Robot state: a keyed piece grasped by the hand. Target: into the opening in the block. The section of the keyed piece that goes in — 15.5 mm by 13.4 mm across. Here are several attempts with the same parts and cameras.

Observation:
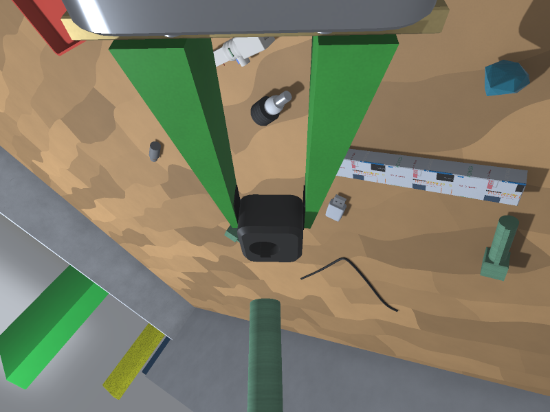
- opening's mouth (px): (264, 248)
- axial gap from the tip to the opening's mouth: 26.9 mm

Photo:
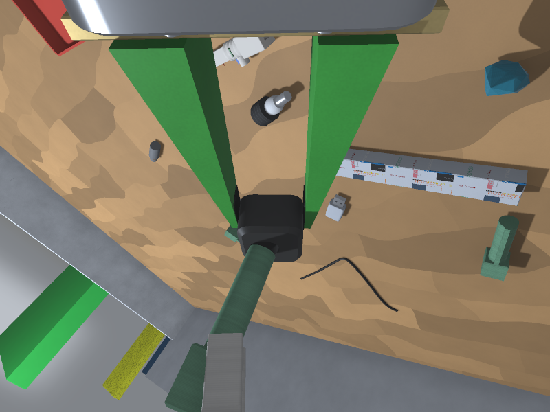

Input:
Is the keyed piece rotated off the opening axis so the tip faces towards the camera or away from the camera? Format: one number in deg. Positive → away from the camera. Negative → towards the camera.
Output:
+2.0
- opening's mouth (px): (264, 248)
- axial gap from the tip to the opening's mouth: 2.9 mm

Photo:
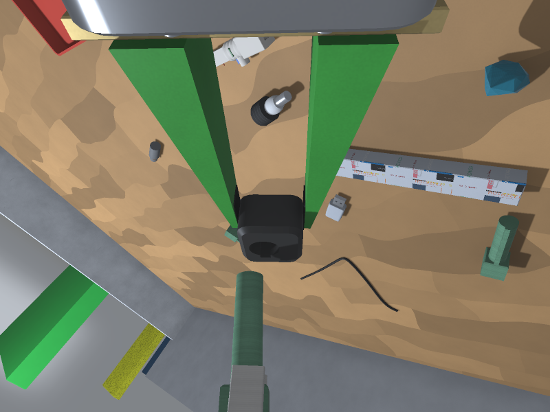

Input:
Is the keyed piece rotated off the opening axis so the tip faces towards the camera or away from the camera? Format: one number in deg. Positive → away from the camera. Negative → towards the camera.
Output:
+1.8
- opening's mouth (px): (264, 248)
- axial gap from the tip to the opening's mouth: 9.9 mm

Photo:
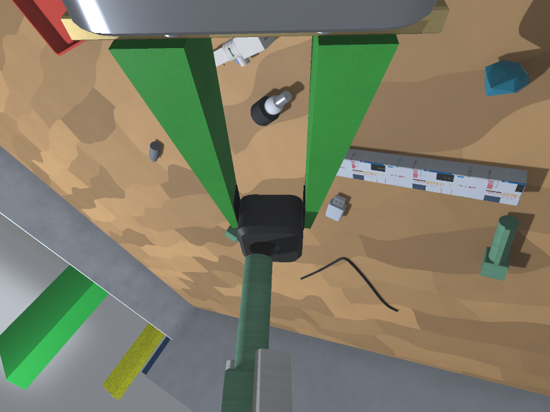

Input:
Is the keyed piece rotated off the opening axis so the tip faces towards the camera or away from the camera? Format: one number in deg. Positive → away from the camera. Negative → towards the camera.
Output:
+0.7
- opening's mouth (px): (264, 248)
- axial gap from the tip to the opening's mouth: 5.6 mm

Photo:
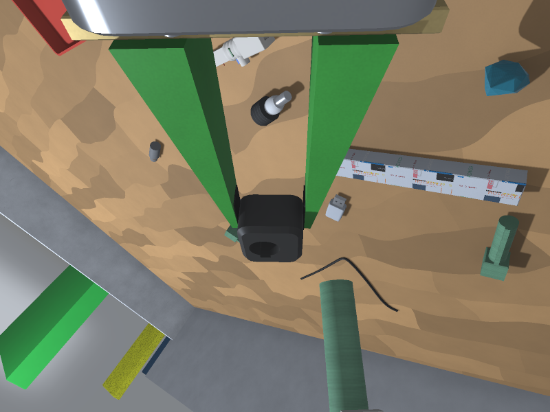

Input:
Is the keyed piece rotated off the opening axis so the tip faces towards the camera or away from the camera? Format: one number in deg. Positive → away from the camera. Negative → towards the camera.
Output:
-7.9
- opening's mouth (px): (264, 248)
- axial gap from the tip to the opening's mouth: 22.9 mm

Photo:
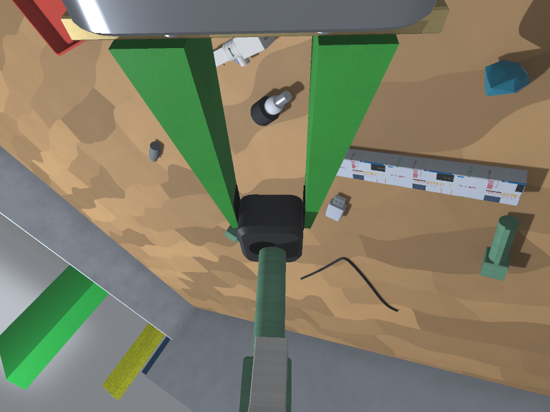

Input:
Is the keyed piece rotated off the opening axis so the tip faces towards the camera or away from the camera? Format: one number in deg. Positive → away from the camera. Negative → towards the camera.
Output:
0.0
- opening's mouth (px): (264, 248)
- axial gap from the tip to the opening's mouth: 0.5 mm

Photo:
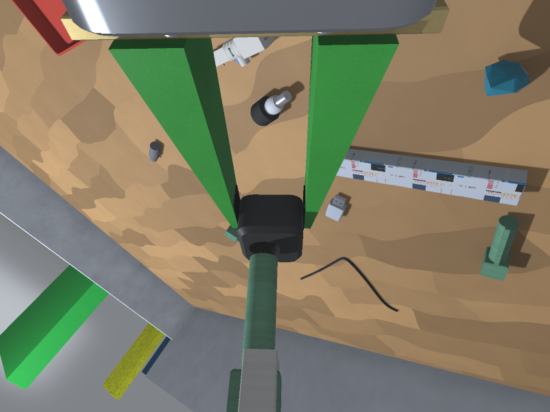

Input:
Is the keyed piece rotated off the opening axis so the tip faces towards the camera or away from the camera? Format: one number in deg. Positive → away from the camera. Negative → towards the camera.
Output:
0.0
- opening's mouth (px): (264, 248)
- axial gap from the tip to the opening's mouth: 5.5 mm

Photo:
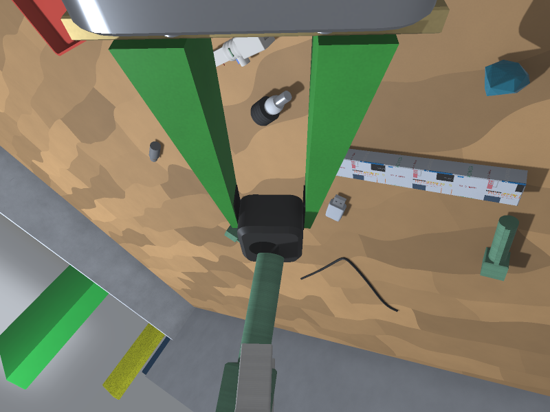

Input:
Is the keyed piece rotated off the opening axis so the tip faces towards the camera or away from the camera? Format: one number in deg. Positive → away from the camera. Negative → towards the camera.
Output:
-10.4
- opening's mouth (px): (264, 248)
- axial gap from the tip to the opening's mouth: 2.4 mm
